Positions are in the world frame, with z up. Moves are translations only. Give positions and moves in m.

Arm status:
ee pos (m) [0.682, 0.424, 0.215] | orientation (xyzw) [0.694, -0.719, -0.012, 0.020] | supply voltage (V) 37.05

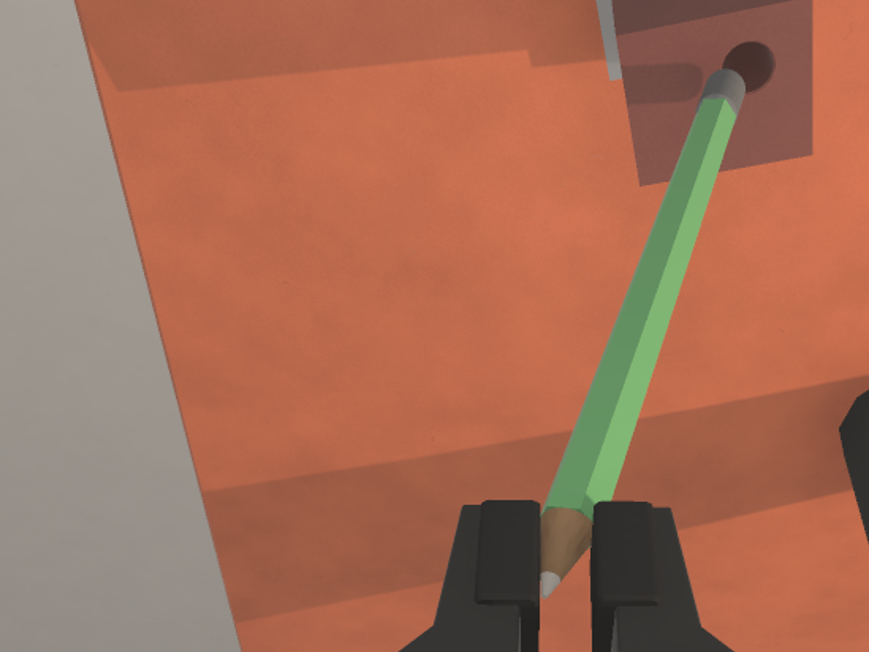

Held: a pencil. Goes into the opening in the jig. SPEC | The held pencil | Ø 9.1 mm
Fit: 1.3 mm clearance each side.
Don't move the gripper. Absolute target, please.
[0.682, 0.424, 0.215]

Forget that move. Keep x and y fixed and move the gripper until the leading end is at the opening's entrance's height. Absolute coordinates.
[0.682, 0.424, 0.212]
